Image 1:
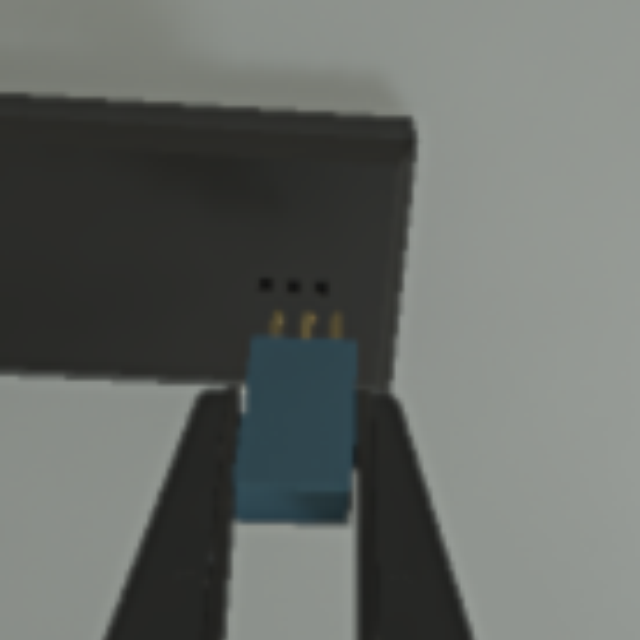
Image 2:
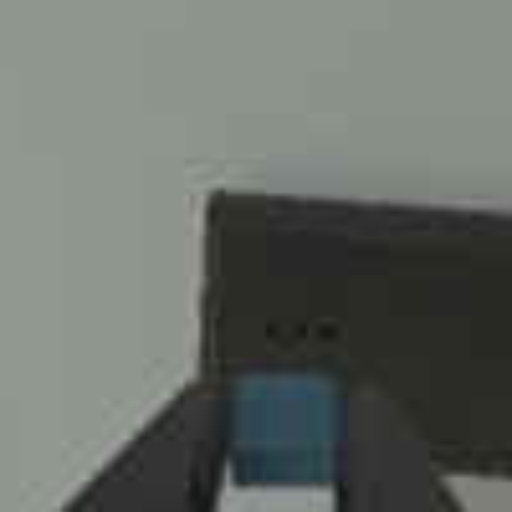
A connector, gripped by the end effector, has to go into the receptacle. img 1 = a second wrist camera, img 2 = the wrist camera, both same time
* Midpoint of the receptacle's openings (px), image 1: [293, 287]
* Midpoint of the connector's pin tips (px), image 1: [307, 316]
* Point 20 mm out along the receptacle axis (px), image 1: [300, 404]
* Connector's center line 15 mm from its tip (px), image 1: [299, 418]
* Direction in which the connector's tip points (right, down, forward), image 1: [0.03, -0.34, 0.94]
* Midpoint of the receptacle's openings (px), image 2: [301, 332]
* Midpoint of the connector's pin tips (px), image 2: [284, 374]
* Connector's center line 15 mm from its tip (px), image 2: [283, 425]
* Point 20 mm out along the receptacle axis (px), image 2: [283, 406]
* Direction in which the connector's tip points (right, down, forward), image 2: [0.01, -0.30, 0.95]
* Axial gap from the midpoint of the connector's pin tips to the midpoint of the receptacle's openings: 8.1 mm
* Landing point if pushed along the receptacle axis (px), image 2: [292, 345]
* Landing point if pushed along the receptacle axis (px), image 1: [304, 273]
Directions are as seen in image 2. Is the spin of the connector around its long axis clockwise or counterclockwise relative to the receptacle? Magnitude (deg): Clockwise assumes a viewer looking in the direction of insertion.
3° counterclockwise
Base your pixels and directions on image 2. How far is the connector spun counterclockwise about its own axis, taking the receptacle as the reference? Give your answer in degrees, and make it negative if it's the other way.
+3
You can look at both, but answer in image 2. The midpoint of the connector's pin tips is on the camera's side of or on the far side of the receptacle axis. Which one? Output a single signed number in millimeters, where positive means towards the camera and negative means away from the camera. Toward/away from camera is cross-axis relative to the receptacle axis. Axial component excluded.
-1.5
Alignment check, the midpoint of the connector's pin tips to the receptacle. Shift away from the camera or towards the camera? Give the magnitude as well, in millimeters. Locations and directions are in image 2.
1.5 mm towards
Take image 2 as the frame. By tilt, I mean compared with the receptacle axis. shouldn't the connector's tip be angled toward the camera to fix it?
yes
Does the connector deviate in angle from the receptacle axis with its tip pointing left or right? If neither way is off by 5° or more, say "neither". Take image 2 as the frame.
neither
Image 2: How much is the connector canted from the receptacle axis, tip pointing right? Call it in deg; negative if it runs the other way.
-4
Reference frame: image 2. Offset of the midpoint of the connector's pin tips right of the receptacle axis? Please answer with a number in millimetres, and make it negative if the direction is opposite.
-0.6
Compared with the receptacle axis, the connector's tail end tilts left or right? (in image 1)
Left
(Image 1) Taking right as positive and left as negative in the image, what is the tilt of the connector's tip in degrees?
5°
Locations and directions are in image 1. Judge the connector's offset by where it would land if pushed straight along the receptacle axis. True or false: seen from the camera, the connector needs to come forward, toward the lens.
False
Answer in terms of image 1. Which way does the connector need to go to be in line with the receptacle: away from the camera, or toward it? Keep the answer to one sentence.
It needs to go away from the camera.
